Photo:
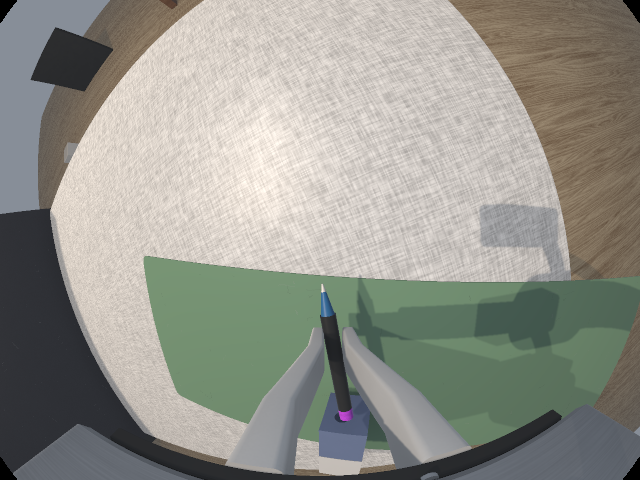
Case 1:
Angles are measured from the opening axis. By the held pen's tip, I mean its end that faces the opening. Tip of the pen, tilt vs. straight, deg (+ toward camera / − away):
8°

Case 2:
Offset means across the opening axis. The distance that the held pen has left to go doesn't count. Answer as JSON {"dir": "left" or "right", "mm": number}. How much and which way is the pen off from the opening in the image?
{"dir": "right", "mm": 3.7}

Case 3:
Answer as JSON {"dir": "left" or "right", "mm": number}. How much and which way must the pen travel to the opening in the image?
{"dir": "left", "mm": 3.7}

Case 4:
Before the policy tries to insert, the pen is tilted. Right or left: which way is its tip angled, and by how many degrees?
Right, 11 degrees

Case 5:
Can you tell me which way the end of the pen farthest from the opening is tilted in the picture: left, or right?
Left

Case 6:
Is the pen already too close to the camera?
Yes

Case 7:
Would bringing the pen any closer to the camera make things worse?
Yes
